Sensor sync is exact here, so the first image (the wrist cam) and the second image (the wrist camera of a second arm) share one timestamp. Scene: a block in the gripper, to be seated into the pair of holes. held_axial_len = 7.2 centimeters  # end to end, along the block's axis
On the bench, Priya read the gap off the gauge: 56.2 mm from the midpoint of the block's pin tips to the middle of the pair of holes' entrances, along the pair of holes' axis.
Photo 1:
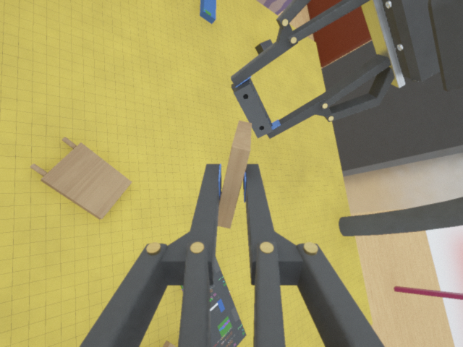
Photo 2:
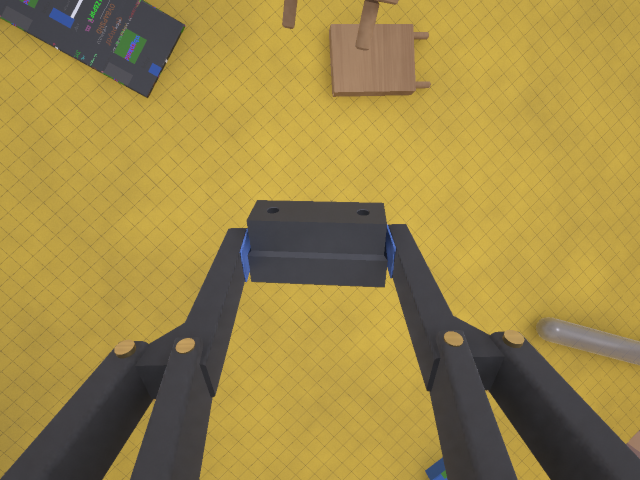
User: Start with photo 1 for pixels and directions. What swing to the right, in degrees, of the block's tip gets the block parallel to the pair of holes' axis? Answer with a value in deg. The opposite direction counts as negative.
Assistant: -3.1
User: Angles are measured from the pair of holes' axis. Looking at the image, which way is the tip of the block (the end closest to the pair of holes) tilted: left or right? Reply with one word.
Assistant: right
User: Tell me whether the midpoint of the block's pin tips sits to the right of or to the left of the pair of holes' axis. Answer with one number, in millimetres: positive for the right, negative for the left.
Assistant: -16.0
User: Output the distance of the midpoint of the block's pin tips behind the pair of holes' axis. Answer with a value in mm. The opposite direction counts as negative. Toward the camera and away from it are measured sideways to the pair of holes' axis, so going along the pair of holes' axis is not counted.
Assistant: 4.5
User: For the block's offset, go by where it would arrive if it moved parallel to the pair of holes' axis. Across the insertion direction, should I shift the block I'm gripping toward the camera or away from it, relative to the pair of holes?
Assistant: I should shift it toward the camera.
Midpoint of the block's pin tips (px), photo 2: [322, 37]
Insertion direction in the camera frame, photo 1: [0.00, -0.55, 0.83]
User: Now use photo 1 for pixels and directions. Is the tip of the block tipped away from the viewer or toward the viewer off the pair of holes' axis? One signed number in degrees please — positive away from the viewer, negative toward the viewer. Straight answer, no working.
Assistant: 10.6
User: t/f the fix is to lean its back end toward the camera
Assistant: false
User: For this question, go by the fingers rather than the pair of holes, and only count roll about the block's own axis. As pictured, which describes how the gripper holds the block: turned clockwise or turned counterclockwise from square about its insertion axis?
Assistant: It's held turned clockwise from square.
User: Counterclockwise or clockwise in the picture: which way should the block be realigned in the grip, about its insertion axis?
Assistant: counterclockwise
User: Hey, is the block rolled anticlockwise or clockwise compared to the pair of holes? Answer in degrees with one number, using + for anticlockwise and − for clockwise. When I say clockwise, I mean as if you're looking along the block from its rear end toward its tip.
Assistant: -39.9
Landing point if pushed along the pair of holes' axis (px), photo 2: [324, 192]
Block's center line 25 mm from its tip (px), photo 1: [236, 158]
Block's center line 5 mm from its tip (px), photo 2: [324, 20]
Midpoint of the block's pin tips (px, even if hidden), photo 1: [239, 147]
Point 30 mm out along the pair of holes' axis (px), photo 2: [315, 132]
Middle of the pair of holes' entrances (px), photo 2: [317, 211]
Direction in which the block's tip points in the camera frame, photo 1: [0.08, -0.40, 0.91]
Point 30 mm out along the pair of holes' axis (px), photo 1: [256, 125]
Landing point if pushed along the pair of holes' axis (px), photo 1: [237, 119]
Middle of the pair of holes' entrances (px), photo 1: [254, 113]
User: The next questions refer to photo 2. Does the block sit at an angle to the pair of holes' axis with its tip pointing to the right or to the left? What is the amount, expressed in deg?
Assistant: 10.9° left
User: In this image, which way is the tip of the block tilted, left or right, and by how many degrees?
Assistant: Left, 10.9 degrees
